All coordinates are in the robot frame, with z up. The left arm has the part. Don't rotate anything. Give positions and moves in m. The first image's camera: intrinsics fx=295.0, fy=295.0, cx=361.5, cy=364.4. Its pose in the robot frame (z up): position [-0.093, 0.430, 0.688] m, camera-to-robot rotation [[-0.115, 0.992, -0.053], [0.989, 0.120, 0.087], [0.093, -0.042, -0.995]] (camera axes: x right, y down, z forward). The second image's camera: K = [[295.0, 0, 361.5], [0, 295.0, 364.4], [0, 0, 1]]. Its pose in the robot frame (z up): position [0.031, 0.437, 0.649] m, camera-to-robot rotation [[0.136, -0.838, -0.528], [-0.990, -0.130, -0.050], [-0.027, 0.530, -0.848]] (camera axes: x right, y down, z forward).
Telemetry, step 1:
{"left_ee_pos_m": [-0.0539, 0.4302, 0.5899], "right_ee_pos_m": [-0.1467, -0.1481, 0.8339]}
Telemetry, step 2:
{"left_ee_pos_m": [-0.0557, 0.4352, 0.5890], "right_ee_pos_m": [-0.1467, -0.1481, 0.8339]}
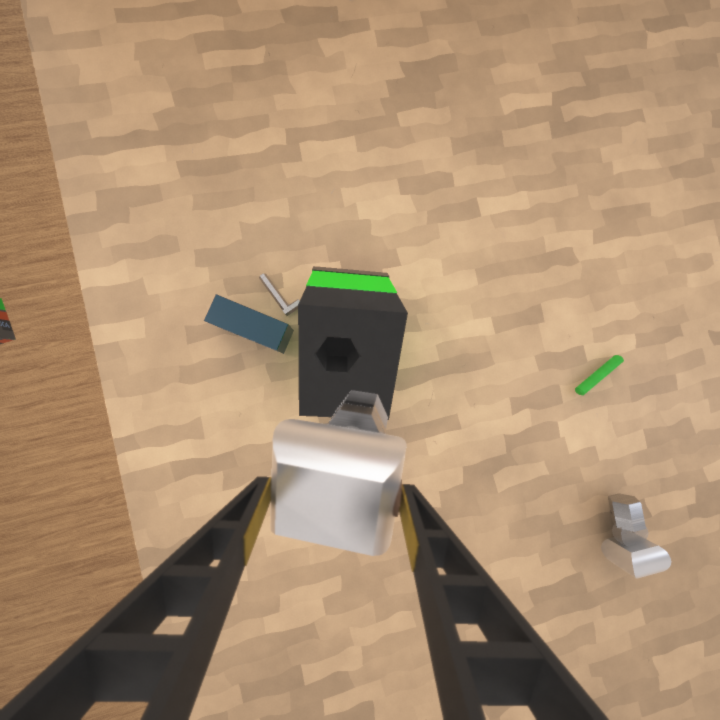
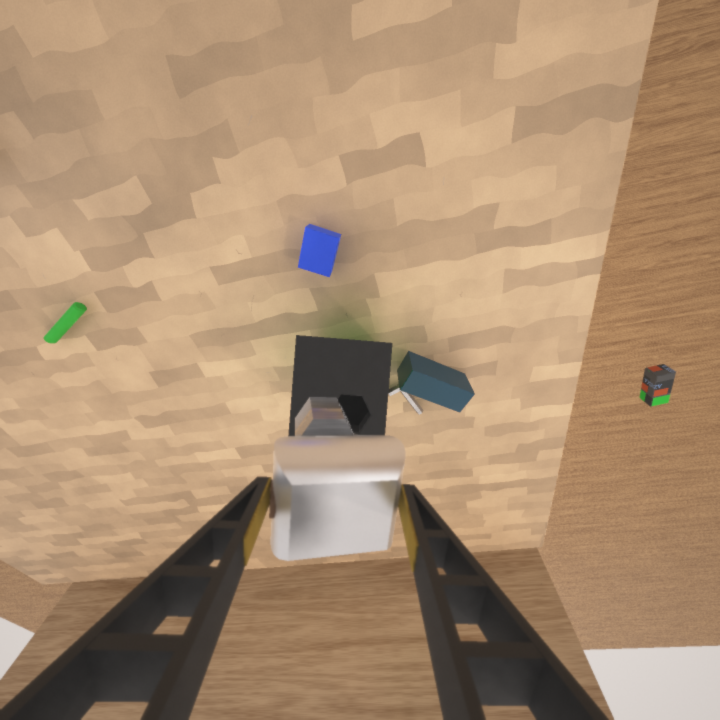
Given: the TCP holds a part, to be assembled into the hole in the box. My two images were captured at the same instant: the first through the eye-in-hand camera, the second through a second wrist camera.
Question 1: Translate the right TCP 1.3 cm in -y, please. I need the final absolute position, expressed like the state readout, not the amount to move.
[-0.1467, -0.1611, 0.8339]
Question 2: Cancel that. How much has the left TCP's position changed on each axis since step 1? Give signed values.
[-0.0018, 0.0050, -0.0009]
